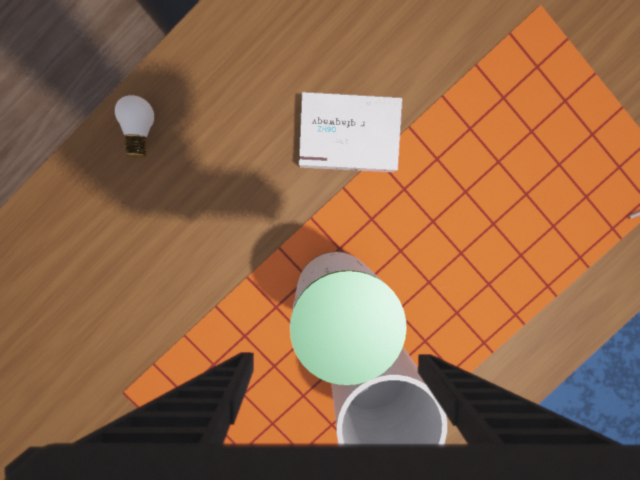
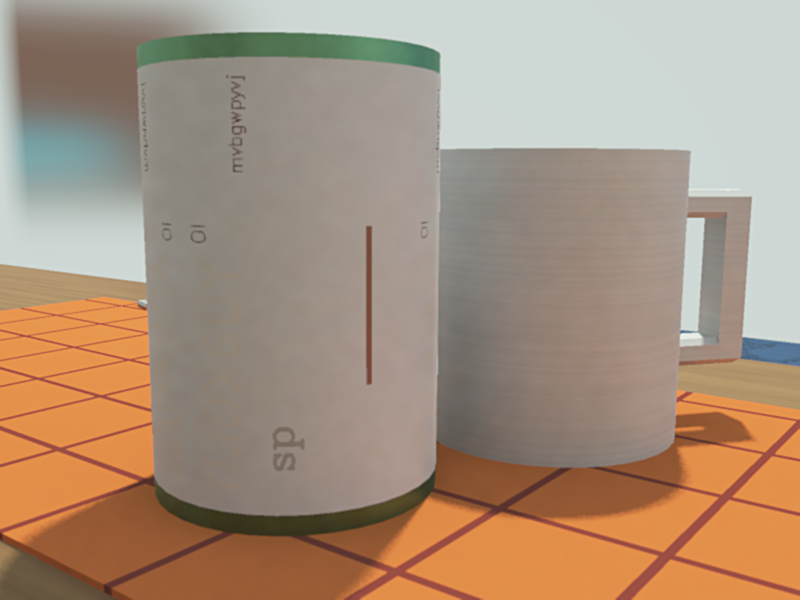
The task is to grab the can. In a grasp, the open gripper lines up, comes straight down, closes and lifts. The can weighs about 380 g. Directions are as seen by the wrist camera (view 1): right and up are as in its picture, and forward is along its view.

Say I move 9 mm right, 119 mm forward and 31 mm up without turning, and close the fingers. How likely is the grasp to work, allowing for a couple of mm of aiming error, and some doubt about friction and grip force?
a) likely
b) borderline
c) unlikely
c

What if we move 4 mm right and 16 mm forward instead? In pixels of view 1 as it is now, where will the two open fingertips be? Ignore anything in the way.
(270, 347) and (415, 349)

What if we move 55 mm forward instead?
(274, 323) and (387, 324)

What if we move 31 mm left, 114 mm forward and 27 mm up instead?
(242, 264) and (327, 265)

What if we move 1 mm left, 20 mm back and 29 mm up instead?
(237, 291) and (433, 294)
